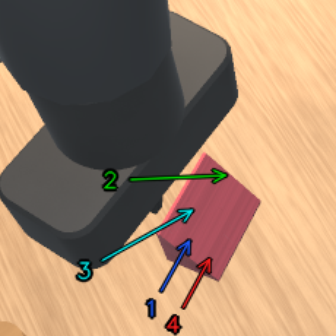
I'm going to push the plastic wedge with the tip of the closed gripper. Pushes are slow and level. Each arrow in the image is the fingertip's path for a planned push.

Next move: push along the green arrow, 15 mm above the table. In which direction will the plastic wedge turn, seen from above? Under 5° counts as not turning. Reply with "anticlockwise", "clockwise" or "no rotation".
clockwise
